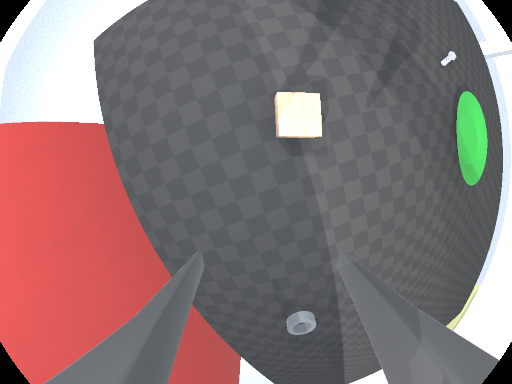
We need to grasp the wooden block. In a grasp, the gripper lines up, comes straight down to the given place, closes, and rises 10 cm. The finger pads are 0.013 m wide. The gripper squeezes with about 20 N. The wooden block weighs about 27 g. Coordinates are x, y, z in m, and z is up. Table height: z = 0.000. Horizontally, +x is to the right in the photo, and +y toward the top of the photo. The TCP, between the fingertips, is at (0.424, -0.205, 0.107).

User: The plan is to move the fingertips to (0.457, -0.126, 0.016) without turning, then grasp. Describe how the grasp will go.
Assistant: It's held firmly, and lifts cleanly.
